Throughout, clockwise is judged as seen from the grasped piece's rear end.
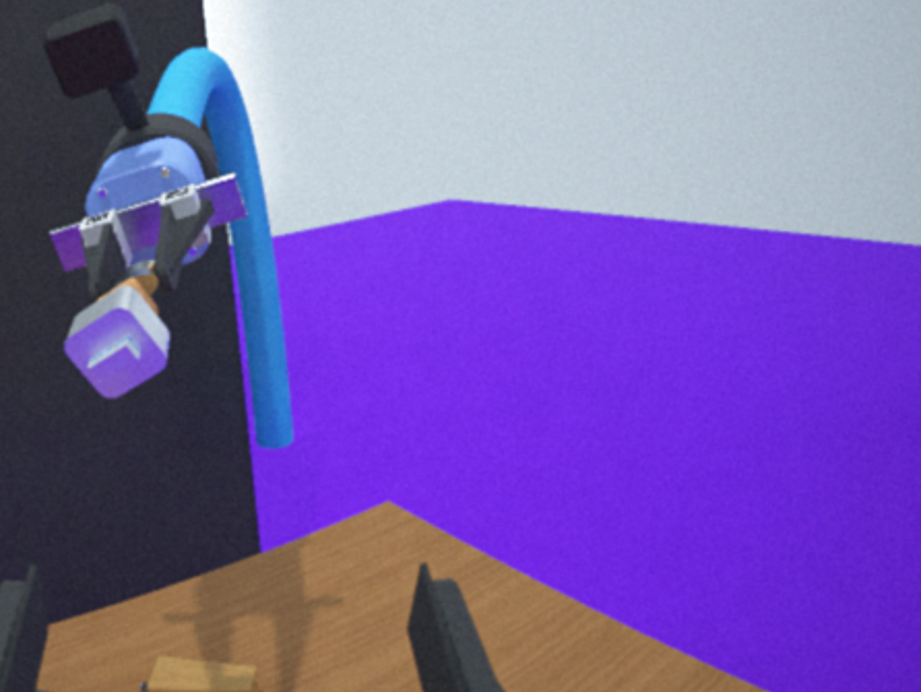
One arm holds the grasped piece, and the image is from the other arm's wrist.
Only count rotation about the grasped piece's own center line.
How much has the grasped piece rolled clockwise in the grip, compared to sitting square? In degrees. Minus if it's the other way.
+17
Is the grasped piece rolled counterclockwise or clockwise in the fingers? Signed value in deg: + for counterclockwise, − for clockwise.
-17
